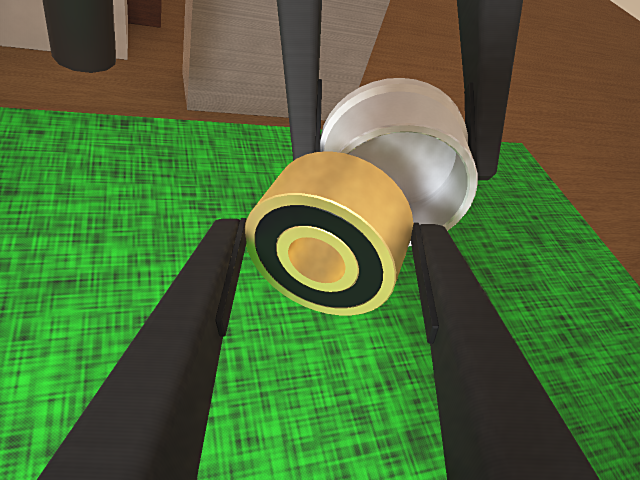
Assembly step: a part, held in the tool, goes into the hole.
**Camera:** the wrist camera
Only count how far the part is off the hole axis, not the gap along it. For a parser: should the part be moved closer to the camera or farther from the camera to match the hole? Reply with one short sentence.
It should be moved farther from the camera.
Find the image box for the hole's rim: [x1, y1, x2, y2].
[331, 133, 467, 242]
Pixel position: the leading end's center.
(340, 215)
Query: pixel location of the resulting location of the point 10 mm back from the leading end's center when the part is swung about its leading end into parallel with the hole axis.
(340, 241)
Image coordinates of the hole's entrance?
(398, 193)
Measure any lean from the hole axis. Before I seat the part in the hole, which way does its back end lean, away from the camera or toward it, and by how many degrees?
Toward the camera, by 3.0 degrees.
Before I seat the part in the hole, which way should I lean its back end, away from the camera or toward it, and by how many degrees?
Away from the camera, by 3.0 degrees.
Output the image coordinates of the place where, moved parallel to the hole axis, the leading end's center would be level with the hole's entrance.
(340, 183)
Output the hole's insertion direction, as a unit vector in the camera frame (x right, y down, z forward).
[0.03, -0.68, 0.73]
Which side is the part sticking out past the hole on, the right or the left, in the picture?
left
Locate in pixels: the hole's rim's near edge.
(396, 133)
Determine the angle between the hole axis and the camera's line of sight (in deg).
37.8
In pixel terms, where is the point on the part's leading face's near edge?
(333, 151)
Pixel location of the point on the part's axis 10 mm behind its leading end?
(327, 239)
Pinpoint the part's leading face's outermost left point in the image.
(276, 207)
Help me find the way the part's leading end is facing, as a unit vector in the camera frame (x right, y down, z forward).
[0.36, -0.64, 0.68]
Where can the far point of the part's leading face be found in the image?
(346, 267)
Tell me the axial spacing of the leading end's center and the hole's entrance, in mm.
14.5
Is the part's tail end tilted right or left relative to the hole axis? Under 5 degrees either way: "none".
left
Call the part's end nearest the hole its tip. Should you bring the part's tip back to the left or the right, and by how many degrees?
The left, 18.9°
